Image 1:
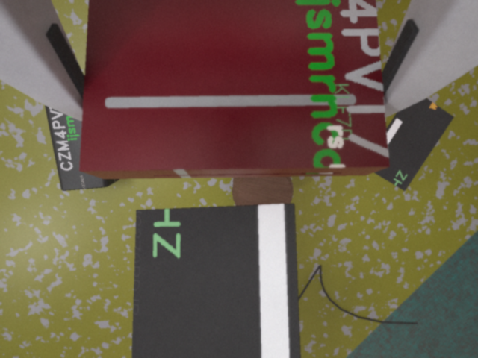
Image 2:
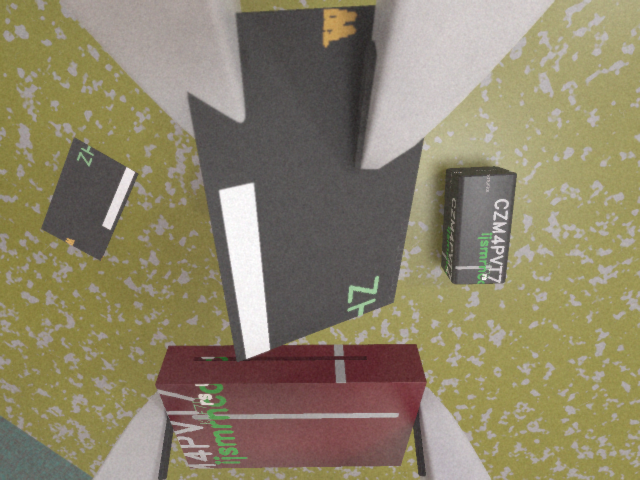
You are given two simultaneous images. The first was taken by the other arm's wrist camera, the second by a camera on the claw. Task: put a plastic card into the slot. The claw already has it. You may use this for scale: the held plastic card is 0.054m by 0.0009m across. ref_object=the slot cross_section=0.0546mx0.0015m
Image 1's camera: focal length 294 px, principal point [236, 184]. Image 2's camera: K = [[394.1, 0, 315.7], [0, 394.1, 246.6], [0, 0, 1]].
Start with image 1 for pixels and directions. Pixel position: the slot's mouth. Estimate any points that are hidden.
[248, 174]
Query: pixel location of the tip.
[205, 206]
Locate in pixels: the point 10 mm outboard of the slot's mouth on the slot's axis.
[248, 208]
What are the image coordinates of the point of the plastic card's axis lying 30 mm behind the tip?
[205, 311]
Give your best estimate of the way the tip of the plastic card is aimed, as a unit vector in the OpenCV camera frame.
[-0.01, -0.99, 0.13]
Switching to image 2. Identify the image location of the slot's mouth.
[280, 358]
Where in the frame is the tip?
[321, 329]
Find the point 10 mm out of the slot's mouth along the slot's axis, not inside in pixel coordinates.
[278, 338]
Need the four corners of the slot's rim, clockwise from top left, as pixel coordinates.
[196, 357], [363, 355], [364, 359], [195, 361]
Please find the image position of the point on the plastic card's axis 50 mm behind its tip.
[324, 187]
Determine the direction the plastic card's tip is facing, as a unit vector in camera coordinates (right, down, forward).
[-0.01, 0.79, 0.61]
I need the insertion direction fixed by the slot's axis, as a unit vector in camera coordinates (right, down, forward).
[-0.01, 0.79, 0.61]
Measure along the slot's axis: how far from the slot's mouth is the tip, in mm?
9.1 mm
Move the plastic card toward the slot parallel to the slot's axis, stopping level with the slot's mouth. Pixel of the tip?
[320, 348]
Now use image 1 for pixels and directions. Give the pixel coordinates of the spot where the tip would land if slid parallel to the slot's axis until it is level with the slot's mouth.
[205, 177]
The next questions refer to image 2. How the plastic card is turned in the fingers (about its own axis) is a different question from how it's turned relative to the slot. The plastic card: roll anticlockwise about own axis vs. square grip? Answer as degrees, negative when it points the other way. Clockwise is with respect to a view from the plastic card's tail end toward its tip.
25.4
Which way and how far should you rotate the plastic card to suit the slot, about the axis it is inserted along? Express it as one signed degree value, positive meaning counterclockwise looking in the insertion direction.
-25.4°
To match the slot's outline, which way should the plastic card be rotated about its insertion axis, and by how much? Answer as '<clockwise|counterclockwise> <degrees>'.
clockwise 25.4
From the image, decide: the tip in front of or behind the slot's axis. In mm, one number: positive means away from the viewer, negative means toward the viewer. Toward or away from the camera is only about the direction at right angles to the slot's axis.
3.5
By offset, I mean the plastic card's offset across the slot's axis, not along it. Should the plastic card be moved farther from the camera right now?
No
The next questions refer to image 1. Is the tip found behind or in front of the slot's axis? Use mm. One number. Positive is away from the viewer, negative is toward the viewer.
4.3
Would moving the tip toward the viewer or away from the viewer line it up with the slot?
Toward
